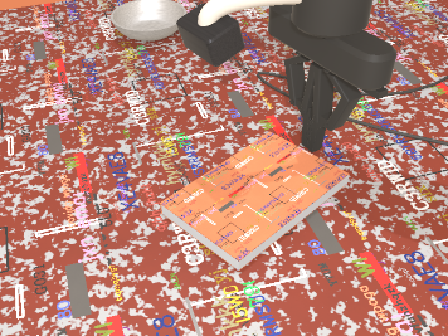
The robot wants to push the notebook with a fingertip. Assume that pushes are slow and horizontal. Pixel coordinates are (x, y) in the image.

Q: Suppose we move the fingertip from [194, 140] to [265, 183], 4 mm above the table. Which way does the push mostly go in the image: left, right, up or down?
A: right

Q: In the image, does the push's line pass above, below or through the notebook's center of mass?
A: Above it

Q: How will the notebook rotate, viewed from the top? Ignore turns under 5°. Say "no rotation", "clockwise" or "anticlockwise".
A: clockwise
